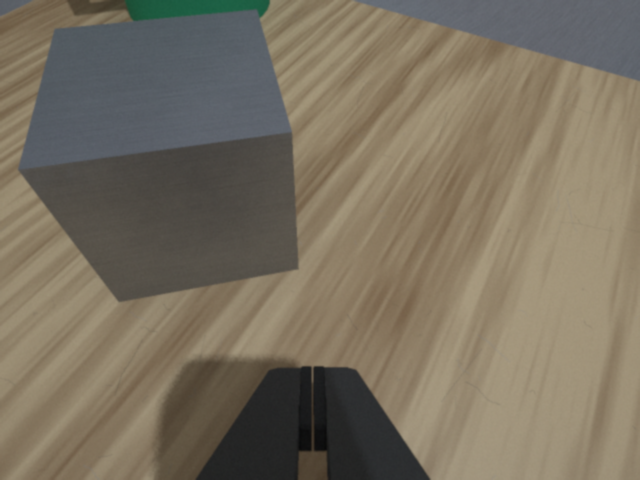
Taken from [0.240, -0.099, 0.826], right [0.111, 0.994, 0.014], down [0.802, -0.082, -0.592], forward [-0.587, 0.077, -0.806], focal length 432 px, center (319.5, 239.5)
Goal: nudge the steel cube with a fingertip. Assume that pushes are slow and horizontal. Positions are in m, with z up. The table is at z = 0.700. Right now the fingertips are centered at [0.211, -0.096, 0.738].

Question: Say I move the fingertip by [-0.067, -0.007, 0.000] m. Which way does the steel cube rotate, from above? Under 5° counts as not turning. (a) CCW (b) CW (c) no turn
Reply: a

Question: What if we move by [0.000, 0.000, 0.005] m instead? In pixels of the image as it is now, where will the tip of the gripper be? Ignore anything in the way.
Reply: [312, 367]
